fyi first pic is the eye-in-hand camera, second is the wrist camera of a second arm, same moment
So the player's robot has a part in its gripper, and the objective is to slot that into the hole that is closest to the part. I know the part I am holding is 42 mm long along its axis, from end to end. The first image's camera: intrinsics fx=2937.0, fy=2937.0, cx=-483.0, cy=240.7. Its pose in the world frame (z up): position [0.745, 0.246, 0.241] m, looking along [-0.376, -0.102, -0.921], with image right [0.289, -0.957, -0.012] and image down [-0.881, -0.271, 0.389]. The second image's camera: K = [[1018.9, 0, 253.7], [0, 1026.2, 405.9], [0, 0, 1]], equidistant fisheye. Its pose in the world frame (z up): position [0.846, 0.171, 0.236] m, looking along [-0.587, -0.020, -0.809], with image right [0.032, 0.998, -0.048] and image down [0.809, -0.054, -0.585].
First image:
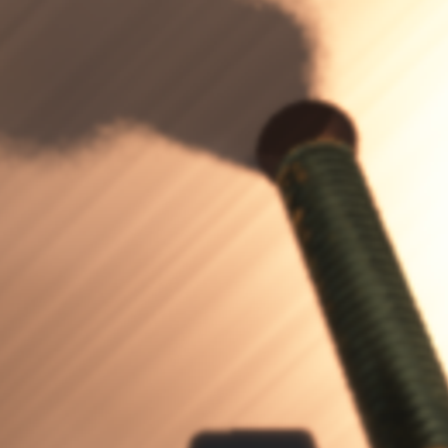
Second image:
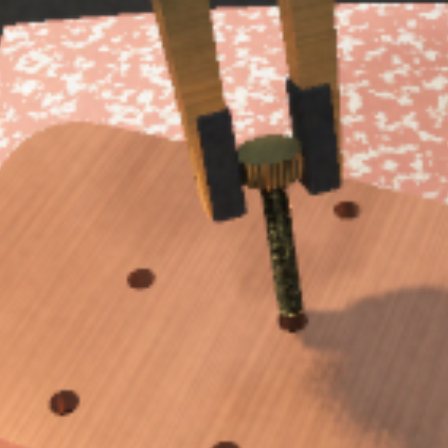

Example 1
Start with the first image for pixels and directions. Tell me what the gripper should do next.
Swing the part's rear end 14° up in the image, pivoting on its tip. Shift the part 0.7 mm up in the image. Then slide it straight in.

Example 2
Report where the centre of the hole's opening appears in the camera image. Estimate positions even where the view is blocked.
(308, 147)

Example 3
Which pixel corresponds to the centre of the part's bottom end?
(317, 173)

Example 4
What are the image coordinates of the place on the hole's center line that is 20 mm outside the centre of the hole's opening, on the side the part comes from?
(385, 265)

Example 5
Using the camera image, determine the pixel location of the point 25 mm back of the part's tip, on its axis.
(409, 415)

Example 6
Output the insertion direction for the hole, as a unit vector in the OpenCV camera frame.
[0.01, -0.39, 0.92]

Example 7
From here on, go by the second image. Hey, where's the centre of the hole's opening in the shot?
(292, 320)

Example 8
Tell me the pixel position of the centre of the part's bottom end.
(291, 310)

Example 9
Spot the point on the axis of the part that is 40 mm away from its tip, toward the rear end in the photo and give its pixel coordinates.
(268, 155)

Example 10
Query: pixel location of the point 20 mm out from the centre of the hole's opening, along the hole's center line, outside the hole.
(290, 260)

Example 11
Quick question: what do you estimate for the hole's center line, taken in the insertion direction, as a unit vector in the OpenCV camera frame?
[0.05, 0.59, 0.81]

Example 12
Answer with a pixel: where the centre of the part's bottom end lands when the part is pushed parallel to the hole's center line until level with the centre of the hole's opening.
(291, 318)

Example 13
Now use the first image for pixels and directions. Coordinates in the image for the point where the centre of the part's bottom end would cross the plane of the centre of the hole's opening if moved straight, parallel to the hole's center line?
(307, 157)

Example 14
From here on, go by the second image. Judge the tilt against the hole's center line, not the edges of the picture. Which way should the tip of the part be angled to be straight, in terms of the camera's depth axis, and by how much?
Away from the camera, 13°

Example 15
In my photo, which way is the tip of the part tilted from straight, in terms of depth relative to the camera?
Toward the camera
